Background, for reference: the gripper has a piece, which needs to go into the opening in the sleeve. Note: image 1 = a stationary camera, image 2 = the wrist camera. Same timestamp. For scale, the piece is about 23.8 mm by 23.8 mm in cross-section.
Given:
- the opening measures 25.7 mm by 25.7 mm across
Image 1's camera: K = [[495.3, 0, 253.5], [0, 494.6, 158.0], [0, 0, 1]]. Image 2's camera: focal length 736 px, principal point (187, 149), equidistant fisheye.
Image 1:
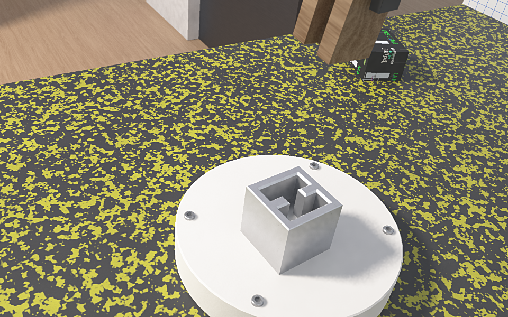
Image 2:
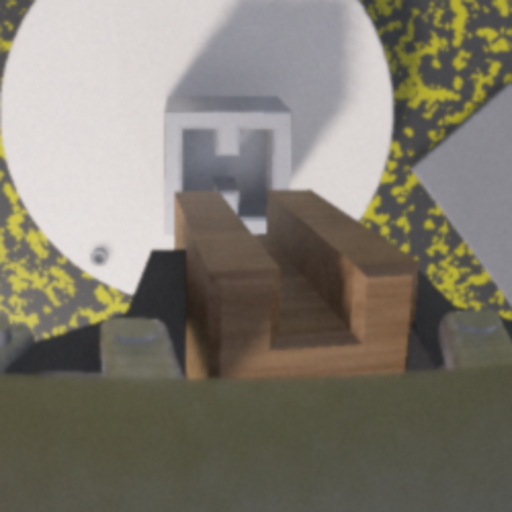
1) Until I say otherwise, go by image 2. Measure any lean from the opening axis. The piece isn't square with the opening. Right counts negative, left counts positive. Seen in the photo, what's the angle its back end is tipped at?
-5°
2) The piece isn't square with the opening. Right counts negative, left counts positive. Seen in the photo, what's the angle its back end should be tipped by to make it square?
5°
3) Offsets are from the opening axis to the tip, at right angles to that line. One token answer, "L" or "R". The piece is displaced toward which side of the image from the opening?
L
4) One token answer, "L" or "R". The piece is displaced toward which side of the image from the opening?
L
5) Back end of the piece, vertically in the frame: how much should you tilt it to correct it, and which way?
5°, down
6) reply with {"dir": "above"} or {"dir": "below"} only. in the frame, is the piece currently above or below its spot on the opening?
{"dir": "above"}
